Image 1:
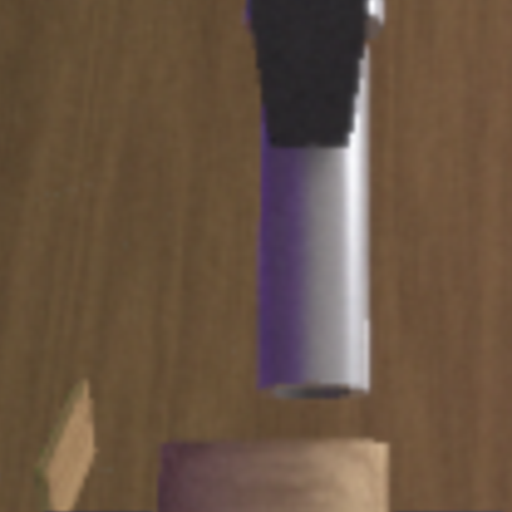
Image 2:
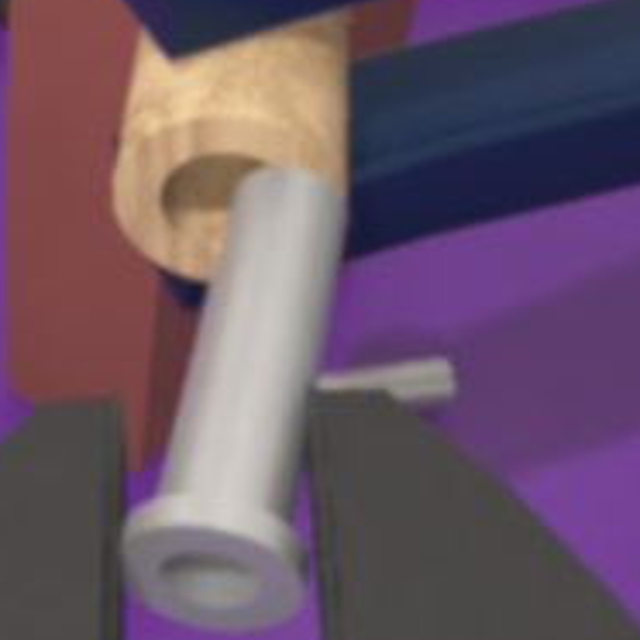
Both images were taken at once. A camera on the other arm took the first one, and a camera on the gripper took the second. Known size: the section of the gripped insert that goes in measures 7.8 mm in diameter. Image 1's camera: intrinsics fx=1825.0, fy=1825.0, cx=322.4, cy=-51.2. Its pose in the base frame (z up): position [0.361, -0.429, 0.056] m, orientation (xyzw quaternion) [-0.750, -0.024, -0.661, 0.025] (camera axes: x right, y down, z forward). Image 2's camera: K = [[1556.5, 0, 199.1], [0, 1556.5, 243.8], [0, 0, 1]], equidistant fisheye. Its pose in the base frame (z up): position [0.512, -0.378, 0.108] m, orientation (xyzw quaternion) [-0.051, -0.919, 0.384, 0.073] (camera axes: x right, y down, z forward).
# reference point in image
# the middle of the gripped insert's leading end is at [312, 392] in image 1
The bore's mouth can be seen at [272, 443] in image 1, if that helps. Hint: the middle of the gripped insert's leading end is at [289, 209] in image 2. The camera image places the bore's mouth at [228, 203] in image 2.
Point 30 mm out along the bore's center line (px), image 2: [191, 571]
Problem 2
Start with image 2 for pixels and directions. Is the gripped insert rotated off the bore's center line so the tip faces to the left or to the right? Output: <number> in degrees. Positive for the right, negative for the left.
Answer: +6.1
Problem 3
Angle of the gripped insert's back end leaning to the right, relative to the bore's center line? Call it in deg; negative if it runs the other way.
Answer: -6.1
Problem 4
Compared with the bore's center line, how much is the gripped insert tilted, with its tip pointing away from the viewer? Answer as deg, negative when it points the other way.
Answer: -0.3
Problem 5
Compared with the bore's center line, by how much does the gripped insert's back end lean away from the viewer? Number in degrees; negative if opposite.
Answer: +0.3
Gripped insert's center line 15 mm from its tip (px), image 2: [252, 382]
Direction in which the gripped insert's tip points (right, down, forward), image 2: [0.19, -0.70, 0.69]
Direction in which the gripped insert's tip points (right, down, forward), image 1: [0.00, 0.92, -0.40]
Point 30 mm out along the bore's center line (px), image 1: [276, 36]
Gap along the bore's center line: 3.3 mm
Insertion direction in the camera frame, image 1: [0.00, 0.96, -0.30]
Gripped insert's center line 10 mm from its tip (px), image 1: [313, 251]
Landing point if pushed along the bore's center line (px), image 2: [291, 175]
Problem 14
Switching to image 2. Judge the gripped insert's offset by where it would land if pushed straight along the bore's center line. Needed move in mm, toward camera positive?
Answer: -3.1 mm
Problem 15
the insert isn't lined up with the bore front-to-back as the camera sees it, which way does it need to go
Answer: back, away from the camera
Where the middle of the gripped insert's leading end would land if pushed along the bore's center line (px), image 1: [312, 441]
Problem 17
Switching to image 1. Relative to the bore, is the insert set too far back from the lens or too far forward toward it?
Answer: Too far forward toward the lens, 4.4 mm.
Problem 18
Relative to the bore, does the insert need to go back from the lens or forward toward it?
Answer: Back from the lens, 4.4 mm.
